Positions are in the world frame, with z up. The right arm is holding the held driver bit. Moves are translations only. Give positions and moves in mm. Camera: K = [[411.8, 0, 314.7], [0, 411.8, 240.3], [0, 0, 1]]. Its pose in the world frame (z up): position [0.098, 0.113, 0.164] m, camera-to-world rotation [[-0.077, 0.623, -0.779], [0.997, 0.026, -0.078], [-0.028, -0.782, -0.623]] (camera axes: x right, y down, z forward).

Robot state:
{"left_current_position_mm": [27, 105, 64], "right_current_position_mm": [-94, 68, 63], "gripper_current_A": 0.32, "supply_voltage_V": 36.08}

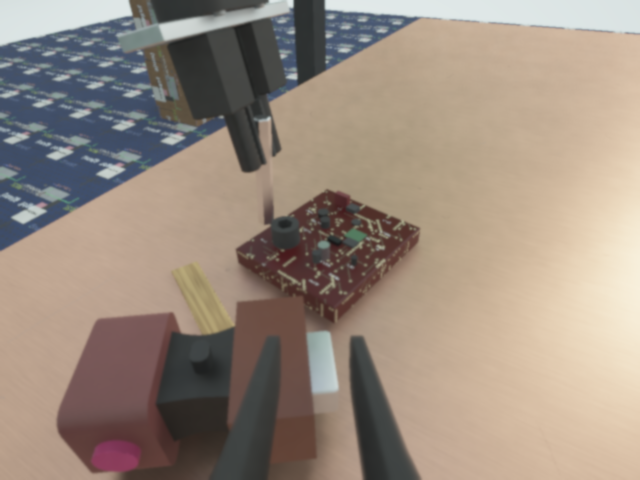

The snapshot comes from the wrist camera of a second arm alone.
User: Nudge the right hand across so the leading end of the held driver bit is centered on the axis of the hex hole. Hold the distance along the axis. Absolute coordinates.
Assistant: [-93, 79, 63]
